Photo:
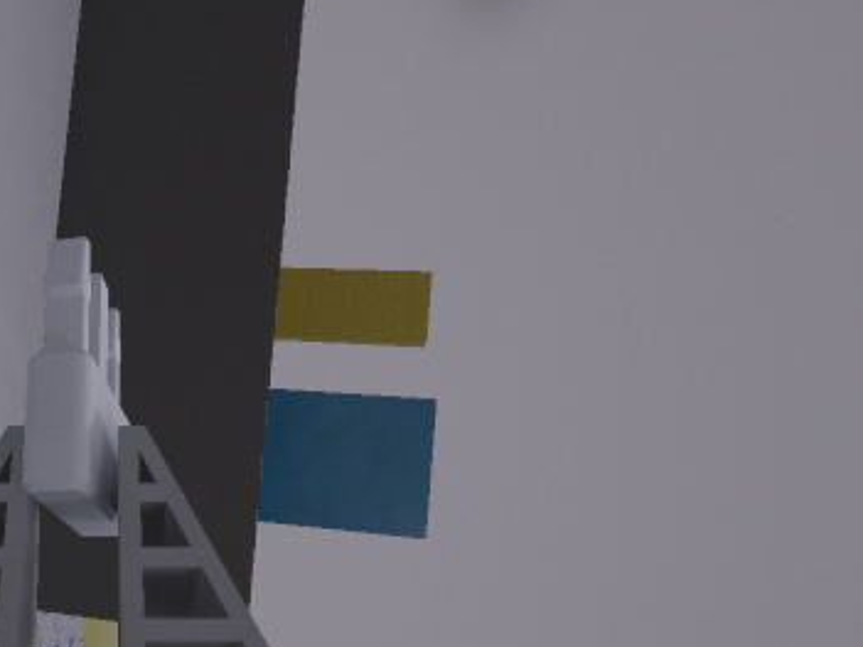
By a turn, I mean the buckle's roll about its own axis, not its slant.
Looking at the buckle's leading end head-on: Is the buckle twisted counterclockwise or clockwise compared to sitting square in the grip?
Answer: clockwise
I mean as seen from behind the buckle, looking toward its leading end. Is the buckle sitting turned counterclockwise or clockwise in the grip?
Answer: counterclockwise
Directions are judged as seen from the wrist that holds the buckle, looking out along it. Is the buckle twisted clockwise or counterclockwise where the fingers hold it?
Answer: counterclockwise
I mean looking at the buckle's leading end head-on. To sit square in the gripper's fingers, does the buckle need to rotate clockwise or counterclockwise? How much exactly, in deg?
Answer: 12 deg counterclockwise
